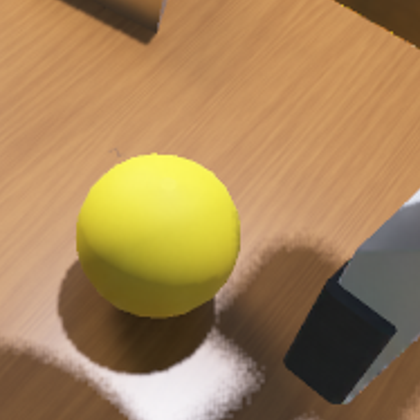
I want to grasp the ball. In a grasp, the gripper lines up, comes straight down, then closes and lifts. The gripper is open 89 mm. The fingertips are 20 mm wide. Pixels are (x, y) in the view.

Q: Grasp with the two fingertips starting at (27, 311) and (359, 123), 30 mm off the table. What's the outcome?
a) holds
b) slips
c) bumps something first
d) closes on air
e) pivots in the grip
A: b
